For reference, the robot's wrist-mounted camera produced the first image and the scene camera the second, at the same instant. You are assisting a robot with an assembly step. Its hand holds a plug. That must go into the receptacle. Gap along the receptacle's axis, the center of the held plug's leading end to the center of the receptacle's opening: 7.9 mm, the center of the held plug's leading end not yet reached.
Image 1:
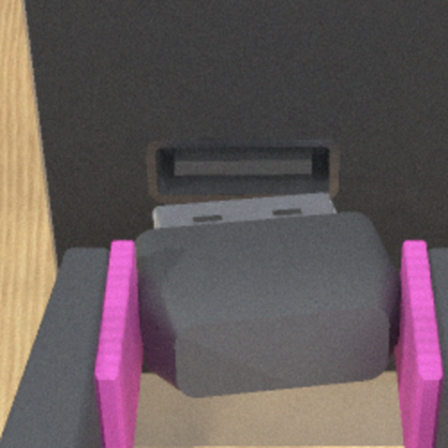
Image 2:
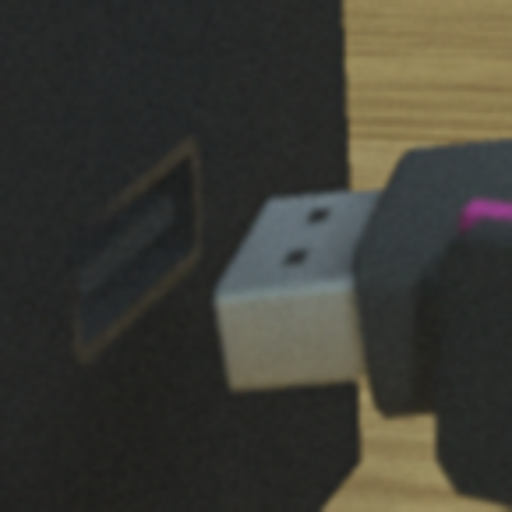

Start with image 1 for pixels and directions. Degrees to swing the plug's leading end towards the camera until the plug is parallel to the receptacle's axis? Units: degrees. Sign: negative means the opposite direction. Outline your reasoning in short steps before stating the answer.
Leading end at (242, 223)
20 mm back along its center line: (268, 305)
If it were straight, that would be at (239, 325)
The difference has a component of 17.6 px nearer to the camera
At about 7.06 px/mm, that's 17.6 / 7.06 = 2.5 mm
Its tail end leans asin(2.5 / 20) = 7° that way, so its leading end points further from the camera
=> 7

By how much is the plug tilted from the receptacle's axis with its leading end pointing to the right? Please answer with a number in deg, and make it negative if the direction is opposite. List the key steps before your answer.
Leading end at (242, 223)
20 mm back along its center line: (268, 305)
If it were straight, that would be at (239, 325)
The difference has a component of 28.3 px to the right
At about 8.99 px/mm, that's 28.3 / 8.99 = 3.1 mm
Its tail end leans asin(3.1 / 20) = 9° that way, so its leading end points to the left
=> -9

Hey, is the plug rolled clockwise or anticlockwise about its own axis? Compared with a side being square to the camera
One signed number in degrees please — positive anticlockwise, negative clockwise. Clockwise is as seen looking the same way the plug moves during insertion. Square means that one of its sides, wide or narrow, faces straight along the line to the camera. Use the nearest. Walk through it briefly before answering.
Across its leading end, its midline runs from (154, 230) to (329, 216)
Square to the camera, that would run from (158, 250) to (326, 196)
So it's rolled about 14° clockwise
=> -14

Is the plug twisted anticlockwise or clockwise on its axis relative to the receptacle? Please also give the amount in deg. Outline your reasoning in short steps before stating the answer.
Across its leading end, its midline runs from (154, 230) to (329, 216)
Matched to the receptacle, that would run from (154, 231) to (329, 215)
So it's rolled about 1° clockwise
=> 1° clockwise

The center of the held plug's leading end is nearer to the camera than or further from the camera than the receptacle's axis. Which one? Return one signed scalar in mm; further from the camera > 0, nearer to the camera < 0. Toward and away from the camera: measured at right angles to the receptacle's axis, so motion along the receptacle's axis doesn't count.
2.6

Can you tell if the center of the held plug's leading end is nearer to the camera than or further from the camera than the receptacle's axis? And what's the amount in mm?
2.6 mm further

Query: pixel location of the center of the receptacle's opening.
(243, 171)

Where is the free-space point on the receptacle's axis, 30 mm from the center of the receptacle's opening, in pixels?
(238, 318)

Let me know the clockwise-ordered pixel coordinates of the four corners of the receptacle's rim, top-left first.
(154, 147), (330, 146), (329, 193), (157, 195)

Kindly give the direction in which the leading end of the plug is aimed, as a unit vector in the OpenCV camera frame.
[-0.16, -0.48, 0.86]

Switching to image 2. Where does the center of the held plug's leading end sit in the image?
(249, 291)

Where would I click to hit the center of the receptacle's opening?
(138, 247)

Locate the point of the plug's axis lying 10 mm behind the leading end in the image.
(393, 277)

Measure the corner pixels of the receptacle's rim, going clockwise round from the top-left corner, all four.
(75, 246), (191, 151), (196, 247), (80, 350)

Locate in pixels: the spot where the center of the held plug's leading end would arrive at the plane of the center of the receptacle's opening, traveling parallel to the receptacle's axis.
(140, 283)

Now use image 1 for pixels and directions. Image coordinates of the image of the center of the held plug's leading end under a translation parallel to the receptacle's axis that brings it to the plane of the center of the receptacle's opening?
(243, 188)

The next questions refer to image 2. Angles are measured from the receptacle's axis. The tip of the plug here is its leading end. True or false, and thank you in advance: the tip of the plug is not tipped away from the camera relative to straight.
True

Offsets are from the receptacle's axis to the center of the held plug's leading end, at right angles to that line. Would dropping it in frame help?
No
